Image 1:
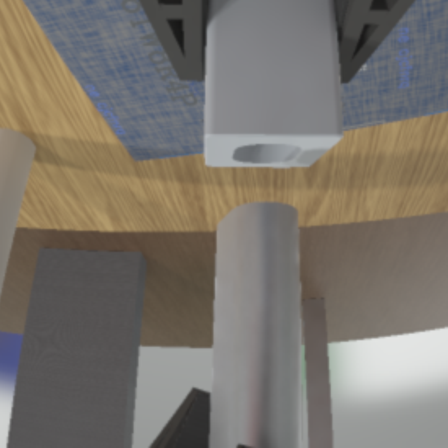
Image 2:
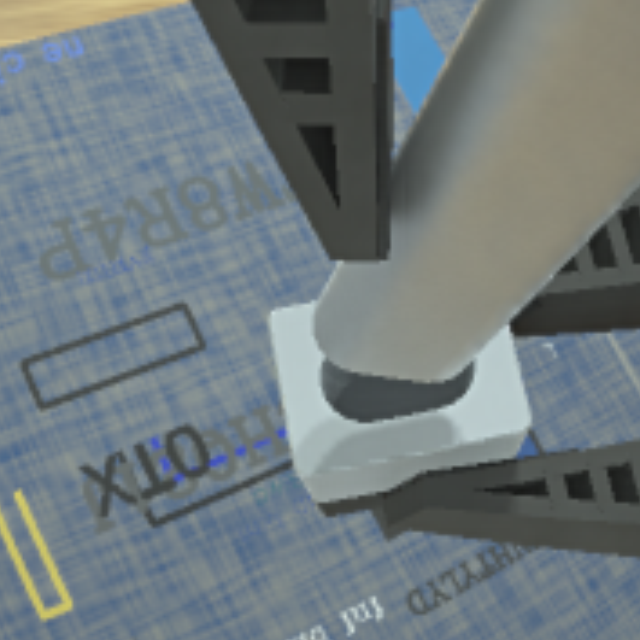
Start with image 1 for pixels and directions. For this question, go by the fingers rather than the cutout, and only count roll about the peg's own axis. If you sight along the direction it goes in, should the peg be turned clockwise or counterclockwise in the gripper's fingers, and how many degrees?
Counterclockwise, 2 degrees
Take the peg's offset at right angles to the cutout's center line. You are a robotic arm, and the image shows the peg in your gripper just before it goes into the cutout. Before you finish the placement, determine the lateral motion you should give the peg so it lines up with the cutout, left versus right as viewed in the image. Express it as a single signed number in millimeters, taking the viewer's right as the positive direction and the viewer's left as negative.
+1.9 mm
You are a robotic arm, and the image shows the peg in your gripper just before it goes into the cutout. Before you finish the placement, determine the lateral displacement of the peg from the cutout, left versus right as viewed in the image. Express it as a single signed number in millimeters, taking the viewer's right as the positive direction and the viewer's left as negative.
-1.9 mm
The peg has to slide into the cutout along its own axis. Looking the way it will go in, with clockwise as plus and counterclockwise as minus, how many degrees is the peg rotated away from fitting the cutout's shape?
+15°
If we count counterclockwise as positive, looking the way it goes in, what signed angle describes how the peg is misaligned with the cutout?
-15°
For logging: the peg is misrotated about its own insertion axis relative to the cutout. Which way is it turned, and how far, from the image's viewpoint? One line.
clockwise 15 degrees
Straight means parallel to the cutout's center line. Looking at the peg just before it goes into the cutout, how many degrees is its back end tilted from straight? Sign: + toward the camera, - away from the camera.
+16°
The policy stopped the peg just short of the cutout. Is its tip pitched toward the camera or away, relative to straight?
Its tip is pitched away from the camera.
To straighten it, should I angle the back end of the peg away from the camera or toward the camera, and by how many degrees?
Away from the camera, 16 degrees
